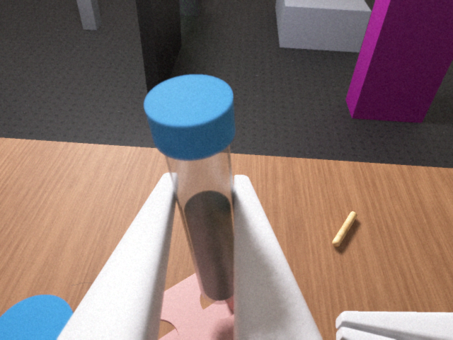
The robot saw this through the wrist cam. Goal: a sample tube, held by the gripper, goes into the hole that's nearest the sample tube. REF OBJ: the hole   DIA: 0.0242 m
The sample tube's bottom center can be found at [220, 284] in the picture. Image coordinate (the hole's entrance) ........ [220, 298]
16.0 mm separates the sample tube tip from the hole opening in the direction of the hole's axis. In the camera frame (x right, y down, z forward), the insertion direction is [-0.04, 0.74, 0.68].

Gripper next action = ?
Tilt the sample tube's back end 6° right and 3° away from the camera, pivoting on its bottom. Then guide it straight in.
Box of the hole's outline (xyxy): [200, 280, 240, 318]
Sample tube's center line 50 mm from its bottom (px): [211, 233]
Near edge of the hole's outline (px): [219, 318]
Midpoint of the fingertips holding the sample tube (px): [206, 179]
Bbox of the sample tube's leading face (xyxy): [201, 267, 239, 303]
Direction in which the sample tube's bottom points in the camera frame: [0.07, 0.70, 0.71]
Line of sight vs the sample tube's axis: 27°
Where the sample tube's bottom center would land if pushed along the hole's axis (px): [219, 298]
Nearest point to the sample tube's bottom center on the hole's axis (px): [221, 284]
